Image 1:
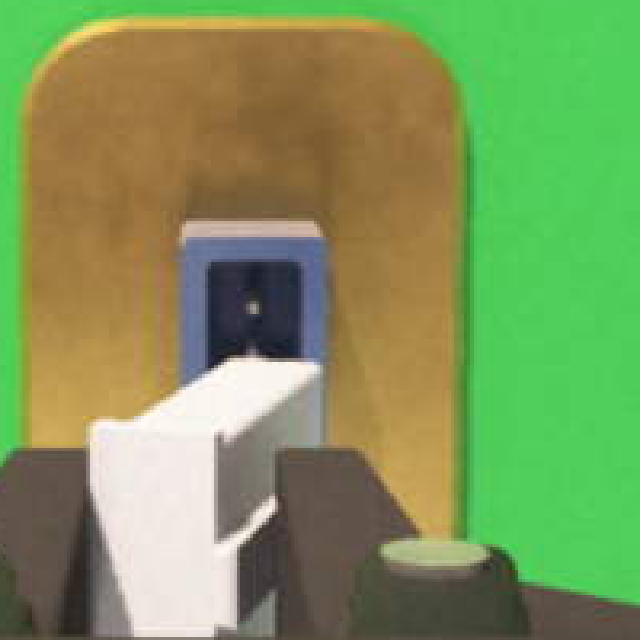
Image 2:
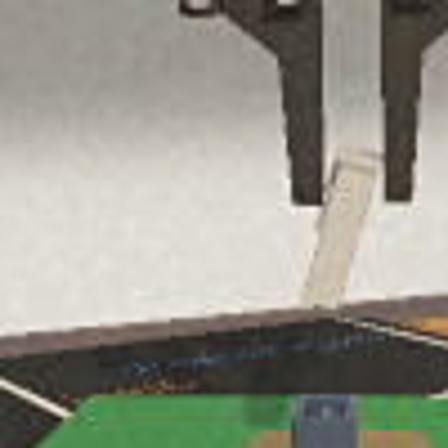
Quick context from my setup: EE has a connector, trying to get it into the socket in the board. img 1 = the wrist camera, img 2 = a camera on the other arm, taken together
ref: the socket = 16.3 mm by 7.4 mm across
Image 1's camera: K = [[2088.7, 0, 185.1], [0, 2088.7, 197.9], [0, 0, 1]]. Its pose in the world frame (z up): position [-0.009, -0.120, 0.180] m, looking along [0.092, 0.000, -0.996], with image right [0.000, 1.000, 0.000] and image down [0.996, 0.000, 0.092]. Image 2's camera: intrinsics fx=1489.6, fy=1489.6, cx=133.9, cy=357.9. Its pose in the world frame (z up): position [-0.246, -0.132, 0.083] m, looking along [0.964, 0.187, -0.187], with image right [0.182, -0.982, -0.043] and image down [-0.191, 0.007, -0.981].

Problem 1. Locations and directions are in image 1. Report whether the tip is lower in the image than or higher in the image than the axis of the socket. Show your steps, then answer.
Tip at (274, 473), socket at (254, 366)
Gap along the axis ≈ 18.6 mm
Pushed straight in, it lands at (264, 419)
Its miss has a component of 53.6 px toward the bottom of the picture
Scale that way ≈ 12.88 px/mm
Offset = 53.6 / 12.88 = 4.2 mm
=> lower

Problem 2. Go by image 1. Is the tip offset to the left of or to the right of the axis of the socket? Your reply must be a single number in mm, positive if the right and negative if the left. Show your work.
Tip at (274, 473), socket at (254, 366)
Gap along the axis ≈ 18.6 mm
Pushed straight in, it lands at (264, 419)
Its miss has a component of 10.3 px to the right
Scale that way ≈ 13.05 px/mm
Offset = 10.3 / 13.05 = 0.8 mm
=> 0.8
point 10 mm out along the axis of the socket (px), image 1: (258, 390)
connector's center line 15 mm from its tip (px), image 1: (213, 528)
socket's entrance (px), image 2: (326, 405)
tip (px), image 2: (321, 300)
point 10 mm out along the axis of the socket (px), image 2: (325, 351)
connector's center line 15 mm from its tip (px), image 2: (344, 220)
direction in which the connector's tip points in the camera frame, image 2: [-0.24, 0.94, 0.23]
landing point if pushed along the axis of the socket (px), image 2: (323, 400)

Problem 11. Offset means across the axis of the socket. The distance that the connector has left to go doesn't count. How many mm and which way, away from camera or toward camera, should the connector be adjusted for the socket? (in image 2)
4.2 mm toward the camera.
